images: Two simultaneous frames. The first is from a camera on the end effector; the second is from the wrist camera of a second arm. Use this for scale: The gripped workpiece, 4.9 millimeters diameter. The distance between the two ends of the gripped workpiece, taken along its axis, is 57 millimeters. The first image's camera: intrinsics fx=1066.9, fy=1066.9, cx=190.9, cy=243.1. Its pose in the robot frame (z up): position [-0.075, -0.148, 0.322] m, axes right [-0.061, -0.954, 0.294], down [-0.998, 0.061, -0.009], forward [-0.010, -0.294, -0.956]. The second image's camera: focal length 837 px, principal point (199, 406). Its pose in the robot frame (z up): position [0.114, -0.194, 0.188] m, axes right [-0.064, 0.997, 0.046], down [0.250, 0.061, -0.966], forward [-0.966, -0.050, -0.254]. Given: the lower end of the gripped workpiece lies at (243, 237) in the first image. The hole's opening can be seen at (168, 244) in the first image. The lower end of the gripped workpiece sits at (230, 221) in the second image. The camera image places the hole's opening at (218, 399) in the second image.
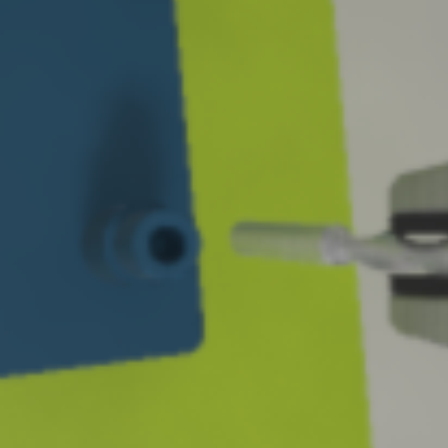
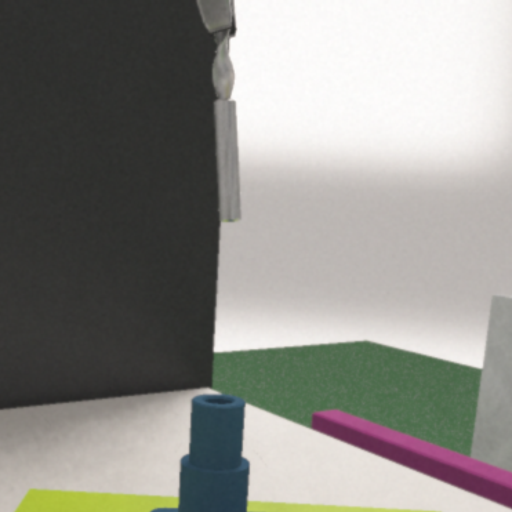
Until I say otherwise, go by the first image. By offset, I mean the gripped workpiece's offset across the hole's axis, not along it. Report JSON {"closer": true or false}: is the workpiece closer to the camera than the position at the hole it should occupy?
{"closer": true}
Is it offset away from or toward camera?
Toward
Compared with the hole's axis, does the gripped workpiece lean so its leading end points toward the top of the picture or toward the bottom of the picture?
Up
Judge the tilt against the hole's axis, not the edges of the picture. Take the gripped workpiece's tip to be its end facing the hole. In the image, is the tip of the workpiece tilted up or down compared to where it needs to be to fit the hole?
up
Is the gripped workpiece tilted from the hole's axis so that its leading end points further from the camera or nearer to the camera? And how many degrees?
Nearer, 6.1°
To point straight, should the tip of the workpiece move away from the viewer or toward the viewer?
away
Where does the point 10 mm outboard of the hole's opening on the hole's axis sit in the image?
(184, 243)
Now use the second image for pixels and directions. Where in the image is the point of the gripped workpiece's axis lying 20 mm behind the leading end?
(226, 127)
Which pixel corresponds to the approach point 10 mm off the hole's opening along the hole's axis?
(220, 358)
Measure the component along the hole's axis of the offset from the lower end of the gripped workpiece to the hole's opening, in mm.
41 mm
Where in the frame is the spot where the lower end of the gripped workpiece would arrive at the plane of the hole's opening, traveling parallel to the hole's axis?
(220, 400)
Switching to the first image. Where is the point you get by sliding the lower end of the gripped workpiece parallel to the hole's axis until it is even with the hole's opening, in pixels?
(164, 240)
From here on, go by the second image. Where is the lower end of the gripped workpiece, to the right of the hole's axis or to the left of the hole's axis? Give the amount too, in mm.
Right, 1 mm
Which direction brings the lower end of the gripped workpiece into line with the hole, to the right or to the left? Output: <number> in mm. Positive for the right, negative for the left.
-1
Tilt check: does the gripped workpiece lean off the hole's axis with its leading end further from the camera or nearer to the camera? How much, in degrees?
Nearer, 3.4°
